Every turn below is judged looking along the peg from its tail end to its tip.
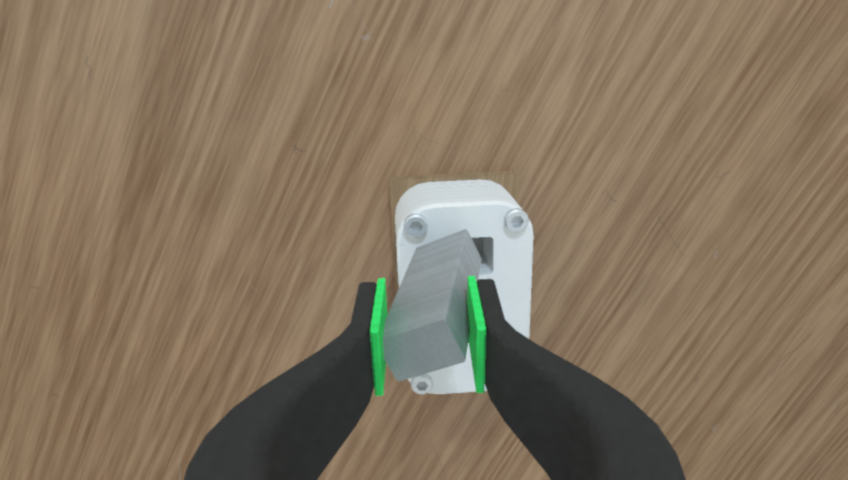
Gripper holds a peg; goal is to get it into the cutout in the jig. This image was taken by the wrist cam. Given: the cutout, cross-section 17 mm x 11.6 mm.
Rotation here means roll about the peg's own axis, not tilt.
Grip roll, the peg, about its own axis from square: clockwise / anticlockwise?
Anticlockwise
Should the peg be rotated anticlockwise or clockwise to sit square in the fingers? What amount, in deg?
Clockwise, 24.7°
